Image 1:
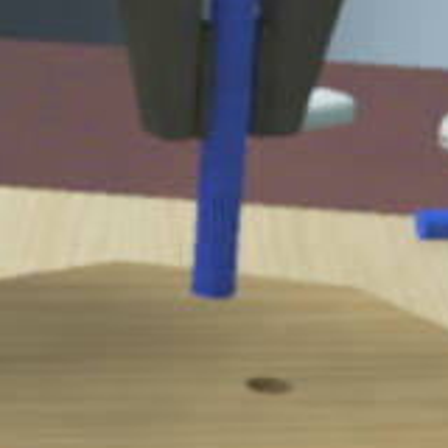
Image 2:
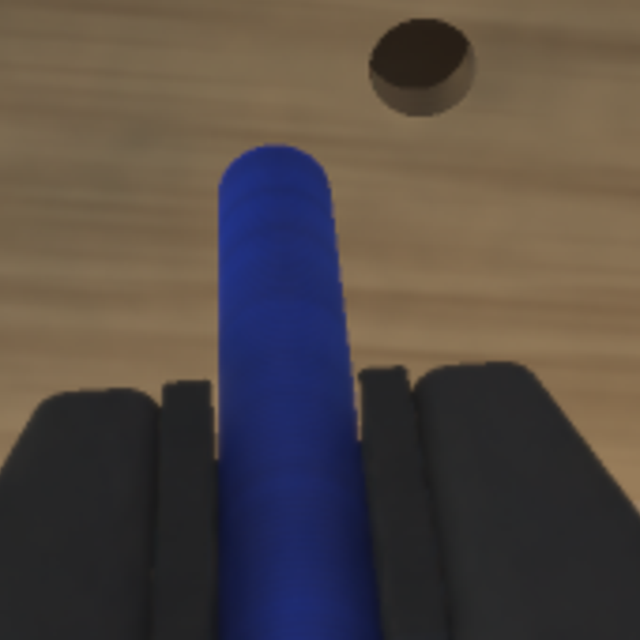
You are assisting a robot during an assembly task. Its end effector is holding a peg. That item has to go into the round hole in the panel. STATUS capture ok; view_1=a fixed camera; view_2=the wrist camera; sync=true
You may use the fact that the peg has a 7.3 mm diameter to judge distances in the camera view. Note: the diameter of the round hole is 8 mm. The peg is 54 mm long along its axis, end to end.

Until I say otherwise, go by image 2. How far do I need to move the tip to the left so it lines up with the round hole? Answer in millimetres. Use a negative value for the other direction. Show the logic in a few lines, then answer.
Tip at [274, 196], round hole at [422, 67]
Gap along the axis ≈ 17.0 mm
Pushed straight in, it lands at [267, 79]
Its miss has a component of 155.1 px to the left
Scale that way ≈ 13.58 px/mm
Offset = 155.1 / 13.58 = 11.4 mm
So: -11.4
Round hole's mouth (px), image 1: [269, 385]
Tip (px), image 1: [213, 292]
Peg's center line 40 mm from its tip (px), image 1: [229, 54]
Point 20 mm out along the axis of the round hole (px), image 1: [277, 271]
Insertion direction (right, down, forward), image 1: [-0.04, 0.98, 0.22]
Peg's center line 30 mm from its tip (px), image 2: [292, 503]
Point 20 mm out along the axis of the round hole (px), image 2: [456, 205]
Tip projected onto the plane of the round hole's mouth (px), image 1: [206, 390]

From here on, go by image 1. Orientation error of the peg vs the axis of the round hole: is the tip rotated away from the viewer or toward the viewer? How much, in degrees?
0°

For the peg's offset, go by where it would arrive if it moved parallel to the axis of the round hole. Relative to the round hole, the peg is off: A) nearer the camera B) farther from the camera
A

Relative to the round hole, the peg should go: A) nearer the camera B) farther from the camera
B
